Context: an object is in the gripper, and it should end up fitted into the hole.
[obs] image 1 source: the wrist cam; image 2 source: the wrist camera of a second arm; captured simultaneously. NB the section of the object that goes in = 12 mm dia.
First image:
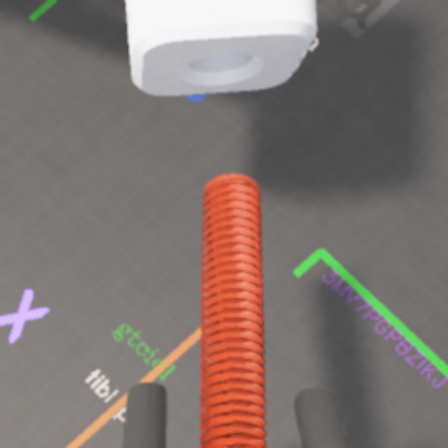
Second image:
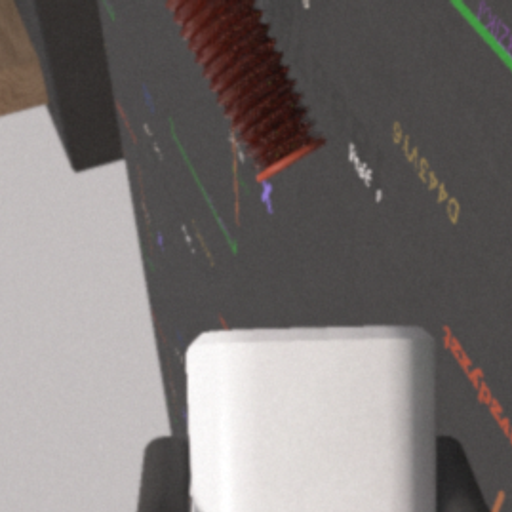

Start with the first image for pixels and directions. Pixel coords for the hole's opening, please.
(220, 70)

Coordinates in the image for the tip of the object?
(231, 192)

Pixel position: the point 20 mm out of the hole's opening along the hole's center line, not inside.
(227, 169)

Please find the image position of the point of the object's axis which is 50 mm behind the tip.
(232, 416)

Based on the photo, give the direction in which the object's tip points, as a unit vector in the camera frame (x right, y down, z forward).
[0.04, -0.91, 0.41]

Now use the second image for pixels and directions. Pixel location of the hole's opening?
(313, 335)

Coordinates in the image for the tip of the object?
(293, 163)

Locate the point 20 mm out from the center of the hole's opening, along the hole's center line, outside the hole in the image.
(310, 198)

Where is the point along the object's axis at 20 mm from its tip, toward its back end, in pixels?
(227, 34)

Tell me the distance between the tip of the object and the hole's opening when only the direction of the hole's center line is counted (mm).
25.1 mm

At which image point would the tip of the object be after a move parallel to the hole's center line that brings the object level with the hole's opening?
(296, 336)

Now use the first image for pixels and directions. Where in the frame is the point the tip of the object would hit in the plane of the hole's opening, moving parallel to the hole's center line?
(222, 65)

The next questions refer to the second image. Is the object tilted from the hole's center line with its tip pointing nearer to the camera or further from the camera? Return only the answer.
Further

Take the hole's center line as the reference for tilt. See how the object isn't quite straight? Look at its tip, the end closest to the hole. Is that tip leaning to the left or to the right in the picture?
Right

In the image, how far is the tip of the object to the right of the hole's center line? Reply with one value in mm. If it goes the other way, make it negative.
-2.5

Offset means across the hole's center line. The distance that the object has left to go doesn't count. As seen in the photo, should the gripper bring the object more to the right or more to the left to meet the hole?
It should bring it more to the right.
